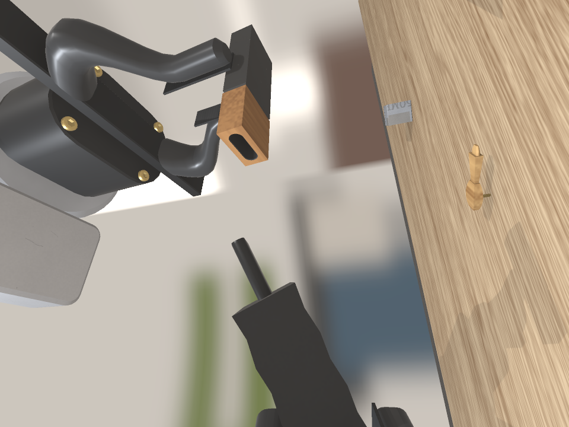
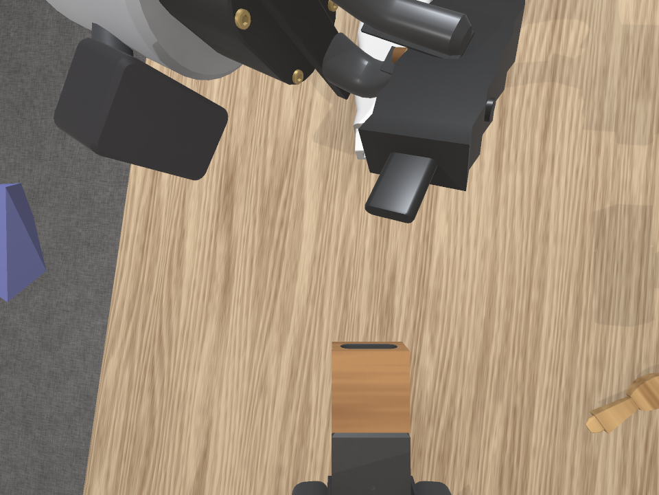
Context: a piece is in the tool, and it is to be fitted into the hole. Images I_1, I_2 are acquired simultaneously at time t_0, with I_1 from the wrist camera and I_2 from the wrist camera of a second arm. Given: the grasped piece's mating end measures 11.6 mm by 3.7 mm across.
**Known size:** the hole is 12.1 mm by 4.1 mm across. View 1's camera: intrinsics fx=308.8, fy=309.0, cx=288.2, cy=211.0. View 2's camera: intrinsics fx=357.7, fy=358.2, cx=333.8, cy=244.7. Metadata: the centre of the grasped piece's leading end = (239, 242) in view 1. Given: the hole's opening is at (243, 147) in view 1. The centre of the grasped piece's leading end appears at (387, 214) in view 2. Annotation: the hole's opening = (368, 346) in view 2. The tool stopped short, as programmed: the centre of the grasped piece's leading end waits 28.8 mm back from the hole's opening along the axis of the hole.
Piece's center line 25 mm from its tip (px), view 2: (426, 131)
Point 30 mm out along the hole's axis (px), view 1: (235, 240)
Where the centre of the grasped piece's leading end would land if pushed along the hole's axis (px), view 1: (246, 157)
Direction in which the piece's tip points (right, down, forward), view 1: [-0.46, -0.87, 0.18]
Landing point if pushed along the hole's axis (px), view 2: (388, 347)

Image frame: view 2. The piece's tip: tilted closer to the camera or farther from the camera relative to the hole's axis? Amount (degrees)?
24 degrees closer

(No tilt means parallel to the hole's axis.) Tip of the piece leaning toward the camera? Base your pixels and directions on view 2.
Yes

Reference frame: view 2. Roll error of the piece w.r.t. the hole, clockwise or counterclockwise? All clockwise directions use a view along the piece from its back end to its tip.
Clockwise
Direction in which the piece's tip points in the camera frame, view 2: [-0.42, 0.83, -0.35]

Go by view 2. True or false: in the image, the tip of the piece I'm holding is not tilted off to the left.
False

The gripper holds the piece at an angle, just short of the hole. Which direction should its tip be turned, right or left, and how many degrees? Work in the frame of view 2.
Right, 22 degrees
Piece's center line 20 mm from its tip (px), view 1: (273, 312)

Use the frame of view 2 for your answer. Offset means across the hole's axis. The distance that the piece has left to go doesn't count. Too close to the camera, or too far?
Too close.

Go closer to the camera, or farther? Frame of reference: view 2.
Farther.

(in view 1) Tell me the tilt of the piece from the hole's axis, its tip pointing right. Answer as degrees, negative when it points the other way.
-30

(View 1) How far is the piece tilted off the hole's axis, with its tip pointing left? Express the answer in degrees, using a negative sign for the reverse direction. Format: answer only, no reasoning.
30

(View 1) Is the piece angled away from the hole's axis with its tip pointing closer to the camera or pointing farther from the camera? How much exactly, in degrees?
12 degrees closer

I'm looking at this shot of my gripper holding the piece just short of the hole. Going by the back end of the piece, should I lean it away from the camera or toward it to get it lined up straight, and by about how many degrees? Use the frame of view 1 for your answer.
Toward the camera, 12°
